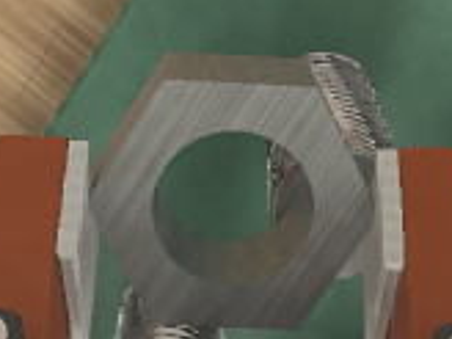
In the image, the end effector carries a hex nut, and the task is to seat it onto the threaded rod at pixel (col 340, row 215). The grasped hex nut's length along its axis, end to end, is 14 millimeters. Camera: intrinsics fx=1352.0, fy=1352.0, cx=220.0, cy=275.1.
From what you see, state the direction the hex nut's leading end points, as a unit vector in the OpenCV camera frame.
[-0.02, -0.36, 0.93]
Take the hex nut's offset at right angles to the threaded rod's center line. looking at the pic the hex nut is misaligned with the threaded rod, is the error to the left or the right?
to the left
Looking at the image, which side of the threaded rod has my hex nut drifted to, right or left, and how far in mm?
Left, 12 mm
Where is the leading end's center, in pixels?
(229, 170)
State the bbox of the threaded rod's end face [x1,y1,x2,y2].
[275, 153, 405, 274]
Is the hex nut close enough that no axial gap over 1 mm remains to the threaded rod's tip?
yes
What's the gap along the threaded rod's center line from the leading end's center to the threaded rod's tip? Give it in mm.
1 mm
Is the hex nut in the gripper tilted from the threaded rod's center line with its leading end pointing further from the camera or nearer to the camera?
further
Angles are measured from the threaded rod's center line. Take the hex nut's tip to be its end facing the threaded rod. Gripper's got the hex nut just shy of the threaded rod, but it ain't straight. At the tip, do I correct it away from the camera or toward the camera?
Toward
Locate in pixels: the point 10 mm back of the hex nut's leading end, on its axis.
(232, 198)
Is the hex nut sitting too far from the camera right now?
No
